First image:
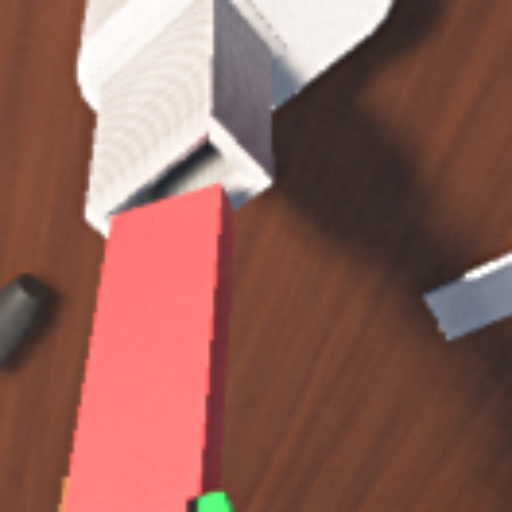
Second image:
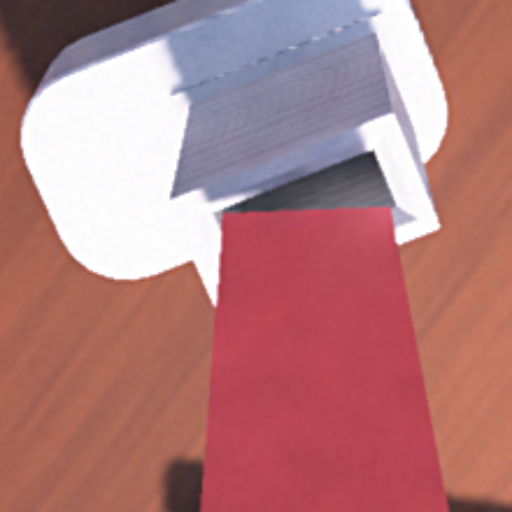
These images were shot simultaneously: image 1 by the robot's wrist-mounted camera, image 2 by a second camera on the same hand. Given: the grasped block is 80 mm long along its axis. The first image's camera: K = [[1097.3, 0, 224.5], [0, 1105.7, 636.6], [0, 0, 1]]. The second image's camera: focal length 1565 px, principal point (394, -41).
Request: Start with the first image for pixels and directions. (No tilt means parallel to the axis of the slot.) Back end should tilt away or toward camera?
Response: away
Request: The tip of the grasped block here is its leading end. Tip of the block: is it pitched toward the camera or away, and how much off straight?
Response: Away, 2°
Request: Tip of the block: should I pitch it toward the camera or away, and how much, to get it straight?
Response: Toward, 2°
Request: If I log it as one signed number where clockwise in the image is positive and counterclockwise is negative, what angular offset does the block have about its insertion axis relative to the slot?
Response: 21°
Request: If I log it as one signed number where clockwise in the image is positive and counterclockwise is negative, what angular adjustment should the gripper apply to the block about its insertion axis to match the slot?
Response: -21°
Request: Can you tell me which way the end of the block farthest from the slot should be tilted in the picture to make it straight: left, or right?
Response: Right
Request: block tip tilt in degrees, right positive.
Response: 2
